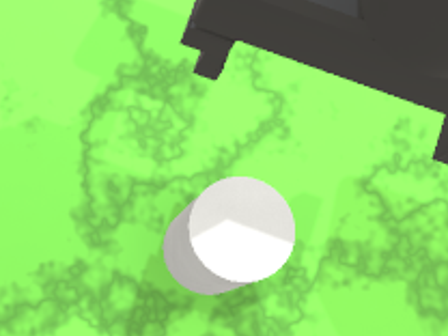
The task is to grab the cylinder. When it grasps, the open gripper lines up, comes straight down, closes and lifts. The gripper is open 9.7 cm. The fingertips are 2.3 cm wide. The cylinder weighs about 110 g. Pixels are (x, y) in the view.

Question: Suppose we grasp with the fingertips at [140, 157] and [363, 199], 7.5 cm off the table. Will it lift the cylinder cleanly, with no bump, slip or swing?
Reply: No
